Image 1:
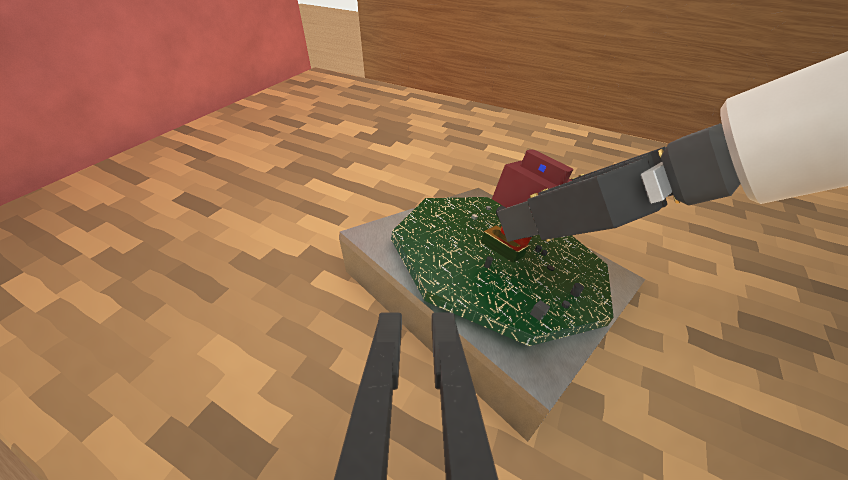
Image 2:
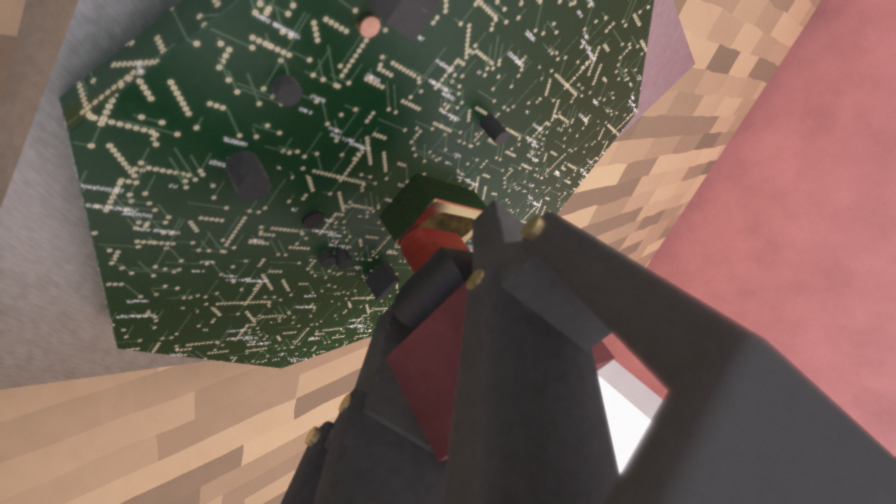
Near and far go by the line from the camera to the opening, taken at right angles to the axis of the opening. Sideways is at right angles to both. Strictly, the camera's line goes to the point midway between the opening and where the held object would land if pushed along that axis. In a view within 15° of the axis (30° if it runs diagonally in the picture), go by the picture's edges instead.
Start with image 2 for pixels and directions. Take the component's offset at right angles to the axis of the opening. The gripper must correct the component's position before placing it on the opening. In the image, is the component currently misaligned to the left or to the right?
To the left
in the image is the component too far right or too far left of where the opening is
too far left
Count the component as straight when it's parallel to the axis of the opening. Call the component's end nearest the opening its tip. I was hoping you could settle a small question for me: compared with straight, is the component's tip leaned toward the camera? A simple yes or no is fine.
No
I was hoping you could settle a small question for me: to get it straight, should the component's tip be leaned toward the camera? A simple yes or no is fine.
Yes
